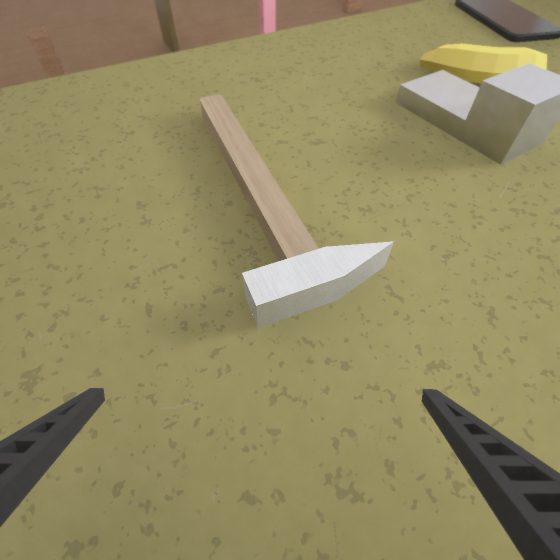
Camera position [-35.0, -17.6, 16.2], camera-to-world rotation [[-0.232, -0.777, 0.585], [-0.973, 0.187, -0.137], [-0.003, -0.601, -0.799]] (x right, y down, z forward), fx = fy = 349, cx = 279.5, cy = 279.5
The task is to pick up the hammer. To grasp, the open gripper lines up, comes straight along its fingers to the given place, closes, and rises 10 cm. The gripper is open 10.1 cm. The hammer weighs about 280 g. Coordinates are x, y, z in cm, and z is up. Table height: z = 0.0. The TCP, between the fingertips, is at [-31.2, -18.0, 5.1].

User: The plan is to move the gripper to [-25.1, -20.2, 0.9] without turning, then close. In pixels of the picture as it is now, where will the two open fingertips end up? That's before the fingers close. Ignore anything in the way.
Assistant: [188, 299] and [381, 300]

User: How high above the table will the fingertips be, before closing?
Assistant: 0.9 cm

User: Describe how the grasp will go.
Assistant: It slips out as the fingers close.
